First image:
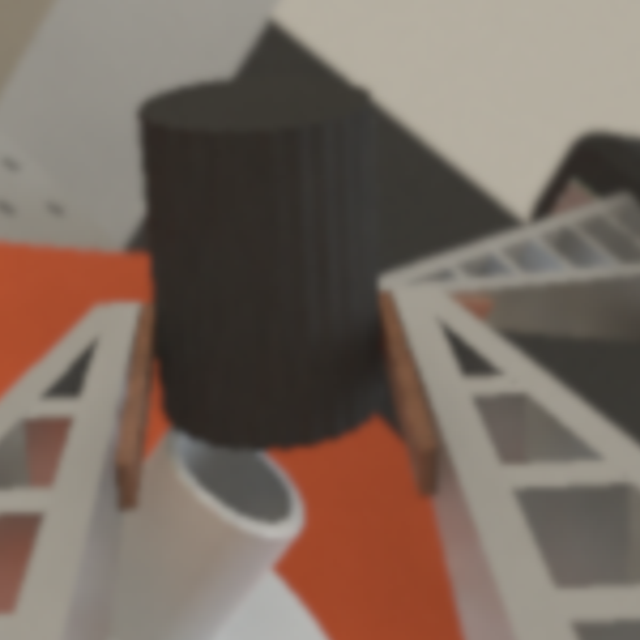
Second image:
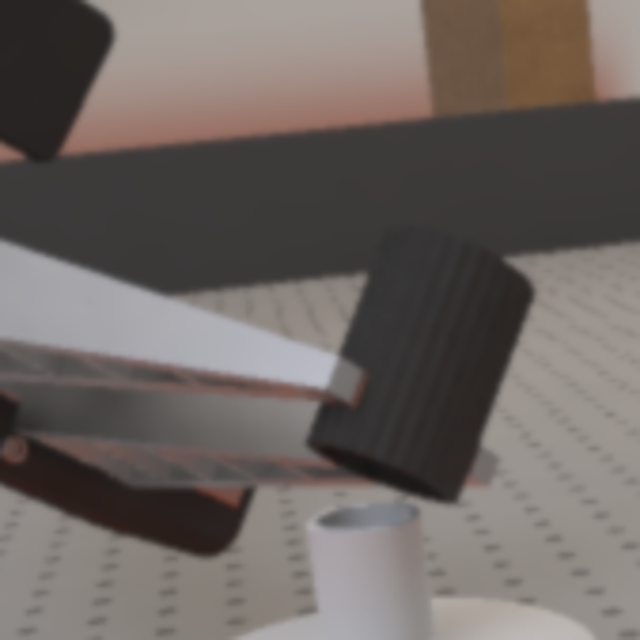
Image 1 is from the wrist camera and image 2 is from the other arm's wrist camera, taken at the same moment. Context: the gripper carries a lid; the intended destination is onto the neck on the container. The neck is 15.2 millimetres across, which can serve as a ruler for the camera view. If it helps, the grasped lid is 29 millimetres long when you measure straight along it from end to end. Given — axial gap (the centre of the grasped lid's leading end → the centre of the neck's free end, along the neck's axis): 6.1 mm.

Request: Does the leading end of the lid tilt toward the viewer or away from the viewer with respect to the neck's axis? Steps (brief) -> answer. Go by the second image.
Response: If it were straight, the lid would be seen about 78° from end-on
It's seen about 99° from end-on
Its top leans 99 - 78 = 21° away from the viewer, so its leading end points toward the viewer
So: toward
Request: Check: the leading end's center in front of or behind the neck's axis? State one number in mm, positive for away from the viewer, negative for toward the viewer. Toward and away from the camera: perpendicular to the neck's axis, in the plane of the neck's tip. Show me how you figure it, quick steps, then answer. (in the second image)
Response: The second image: leading end at [381, 473], neck at [363, 516]
The first image: leading end at [271, 399], neck at [235, 474]
Let g be the gap along the axis, d the offset away from the second image's camera, and s the offset to the right in the second image
s ≈ 3.1 mm
In the second image it looks 5.1 mm out along the axis: 0.97 g + 0.24 d = 5.1
In the first image it looks 7.6 mm out along the axis: 0.89 g - 0.42 d + 0.18 s = 7.6
Solving: g = 6.2 mm, d = -3.7 mm
So: -3.7
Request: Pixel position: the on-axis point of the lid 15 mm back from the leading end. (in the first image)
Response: [263, 249]
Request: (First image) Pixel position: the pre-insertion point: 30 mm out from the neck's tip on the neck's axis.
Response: [418, 217]
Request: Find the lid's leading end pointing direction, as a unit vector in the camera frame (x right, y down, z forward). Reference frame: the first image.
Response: [0.06, 0.96, 0.28]
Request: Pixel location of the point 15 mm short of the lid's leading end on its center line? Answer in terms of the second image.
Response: [422, 364]
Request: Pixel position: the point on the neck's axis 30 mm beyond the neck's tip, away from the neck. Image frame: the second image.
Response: [331, 281]
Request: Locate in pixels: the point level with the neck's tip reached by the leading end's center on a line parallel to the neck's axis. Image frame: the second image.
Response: [387, 520]
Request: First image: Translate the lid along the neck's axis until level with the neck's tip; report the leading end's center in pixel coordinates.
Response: [237, 448]
